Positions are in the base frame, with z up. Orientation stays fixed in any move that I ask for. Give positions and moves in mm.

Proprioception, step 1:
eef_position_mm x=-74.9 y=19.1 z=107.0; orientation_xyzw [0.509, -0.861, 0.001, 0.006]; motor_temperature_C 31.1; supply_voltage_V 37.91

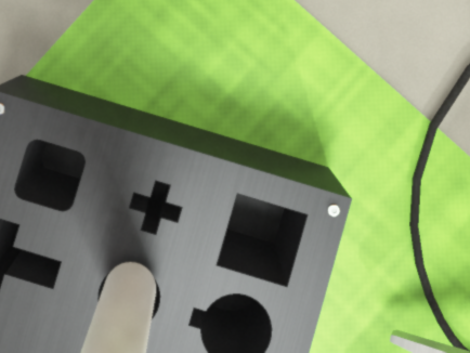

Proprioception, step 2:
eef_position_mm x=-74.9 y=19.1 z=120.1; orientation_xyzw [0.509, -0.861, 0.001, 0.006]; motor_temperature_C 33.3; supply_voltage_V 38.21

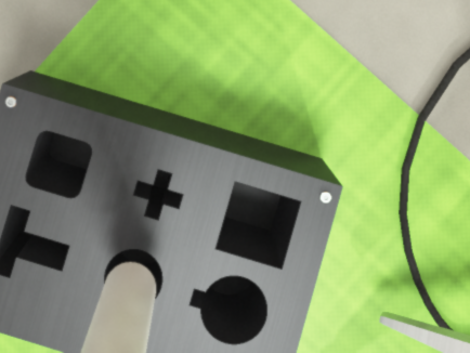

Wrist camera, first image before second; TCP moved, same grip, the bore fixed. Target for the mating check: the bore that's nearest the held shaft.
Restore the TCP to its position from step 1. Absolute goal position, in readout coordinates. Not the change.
x=-74.9 y=19.1 z=107.0

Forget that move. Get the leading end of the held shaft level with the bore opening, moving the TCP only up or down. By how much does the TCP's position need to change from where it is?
x=0.0 y=0.0 z=-15.8

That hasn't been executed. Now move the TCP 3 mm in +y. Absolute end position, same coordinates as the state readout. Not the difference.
x=-74.9 y=22.1 z=120.1
